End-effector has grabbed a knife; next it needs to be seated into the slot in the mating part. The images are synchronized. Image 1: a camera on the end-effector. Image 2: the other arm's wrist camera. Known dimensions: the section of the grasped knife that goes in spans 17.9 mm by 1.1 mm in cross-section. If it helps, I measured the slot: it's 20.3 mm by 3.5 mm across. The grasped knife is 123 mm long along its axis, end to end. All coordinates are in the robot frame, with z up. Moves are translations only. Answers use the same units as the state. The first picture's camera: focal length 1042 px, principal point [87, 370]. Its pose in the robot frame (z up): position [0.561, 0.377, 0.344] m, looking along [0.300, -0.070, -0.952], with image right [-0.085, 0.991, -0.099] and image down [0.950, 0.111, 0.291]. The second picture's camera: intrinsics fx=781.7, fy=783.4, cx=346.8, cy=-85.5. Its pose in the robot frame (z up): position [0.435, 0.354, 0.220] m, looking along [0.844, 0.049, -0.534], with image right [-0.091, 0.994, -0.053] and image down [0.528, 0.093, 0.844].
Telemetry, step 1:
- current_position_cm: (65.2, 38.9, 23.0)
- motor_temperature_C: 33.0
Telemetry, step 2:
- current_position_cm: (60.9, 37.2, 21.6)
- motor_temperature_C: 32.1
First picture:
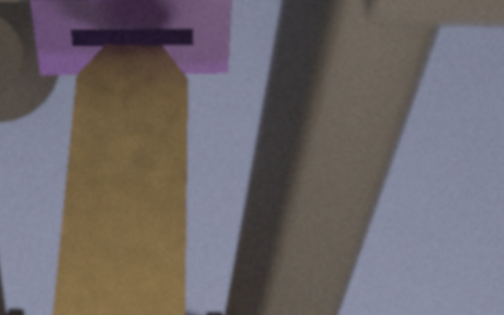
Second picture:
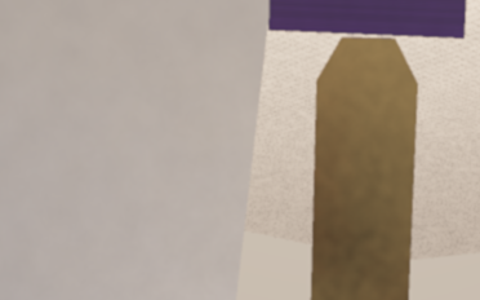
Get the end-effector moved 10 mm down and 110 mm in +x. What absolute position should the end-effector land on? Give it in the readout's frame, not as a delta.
(71.9, 37.2, 20.6)
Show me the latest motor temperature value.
32.1 C
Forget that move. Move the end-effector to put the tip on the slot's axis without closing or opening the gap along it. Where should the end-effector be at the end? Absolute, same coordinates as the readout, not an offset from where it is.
(60.9, 37.2, 21.6)
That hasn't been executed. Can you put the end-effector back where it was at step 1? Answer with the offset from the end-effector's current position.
(4.3, 1.7, 1.4)
